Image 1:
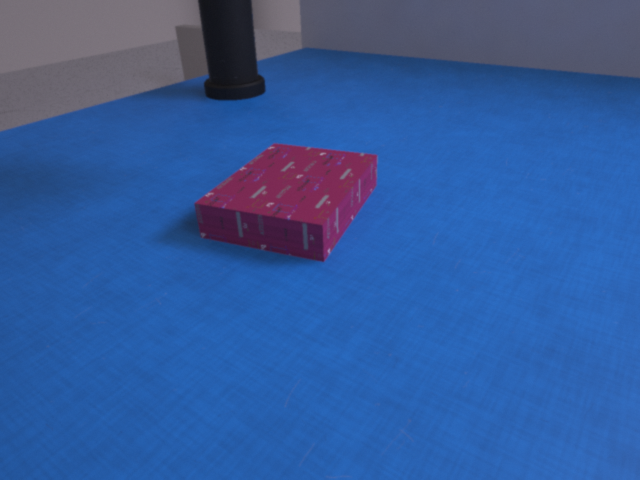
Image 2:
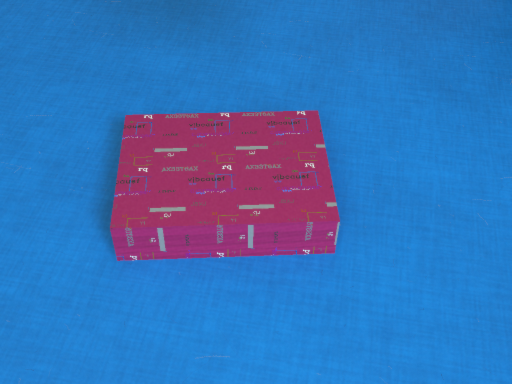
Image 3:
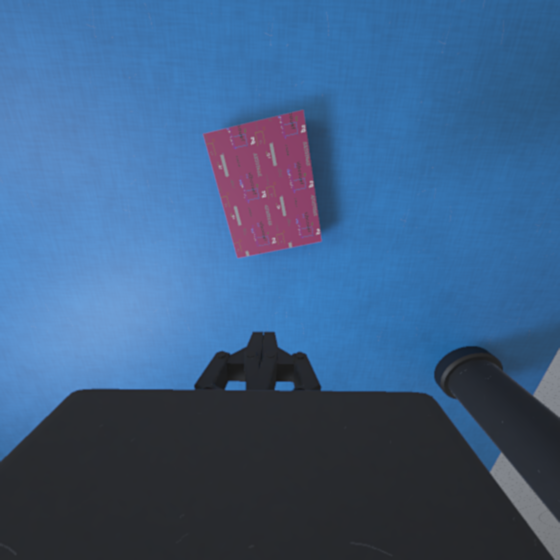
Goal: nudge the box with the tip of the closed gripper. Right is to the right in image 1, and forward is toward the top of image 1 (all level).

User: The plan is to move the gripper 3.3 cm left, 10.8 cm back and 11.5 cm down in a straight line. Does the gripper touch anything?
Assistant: No.
